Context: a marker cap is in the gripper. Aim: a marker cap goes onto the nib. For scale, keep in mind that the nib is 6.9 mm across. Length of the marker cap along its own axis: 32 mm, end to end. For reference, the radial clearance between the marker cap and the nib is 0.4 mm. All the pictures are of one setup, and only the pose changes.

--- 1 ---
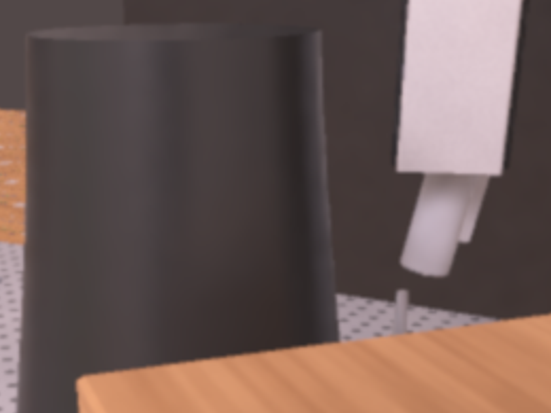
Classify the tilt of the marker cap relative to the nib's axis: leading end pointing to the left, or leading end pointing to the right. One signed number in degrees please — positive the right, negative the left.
-11
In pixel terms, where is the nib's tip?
(402, 291)
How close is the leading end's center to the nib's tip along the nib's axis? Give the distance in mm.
6.4 mm

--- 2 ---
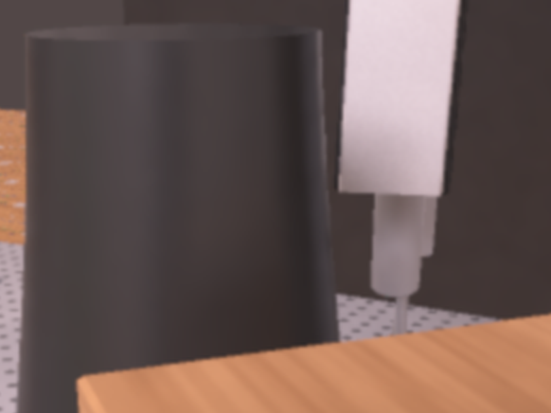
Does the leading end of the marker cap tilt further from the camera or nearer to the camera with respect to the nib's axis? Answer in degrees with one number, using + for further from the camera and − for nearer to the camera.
13
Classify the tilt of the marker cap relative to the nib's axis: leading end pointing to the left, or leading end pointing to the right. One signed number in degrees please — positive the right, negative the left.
1
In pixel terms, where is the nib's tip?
(402, 291)
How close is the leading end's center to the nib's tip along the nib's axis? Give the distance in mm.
1.1 mm

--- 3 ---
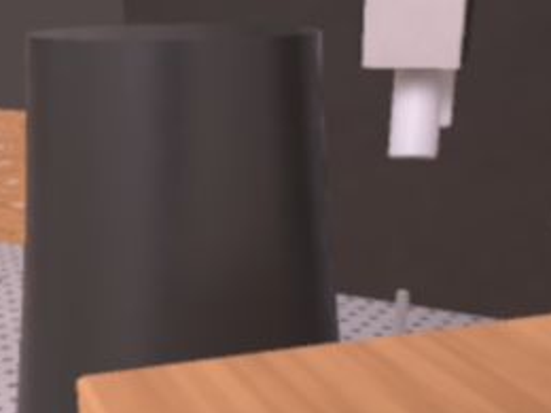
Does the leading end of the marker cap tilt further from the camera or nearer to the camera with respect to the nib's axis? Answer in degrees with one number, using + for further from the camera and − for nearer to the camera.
-13
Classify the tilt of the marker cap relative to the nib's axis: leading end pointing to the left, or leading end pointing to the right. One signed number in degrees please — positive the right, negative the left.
0
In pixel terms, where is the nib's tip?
(402, 291)
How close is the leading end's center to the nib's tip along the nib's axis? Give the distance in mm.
25.5 mm
